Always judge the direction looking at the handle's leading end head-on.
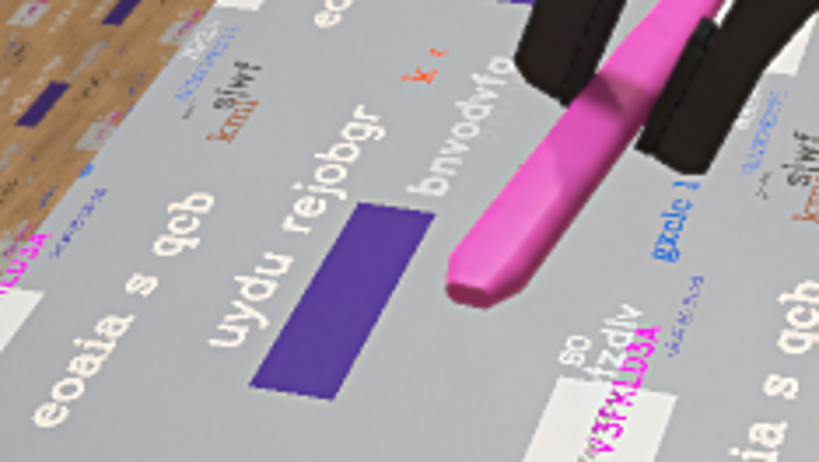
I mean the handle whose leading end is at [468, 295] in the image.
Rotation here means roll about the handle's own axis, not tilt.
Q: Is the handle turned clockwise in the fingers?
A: no
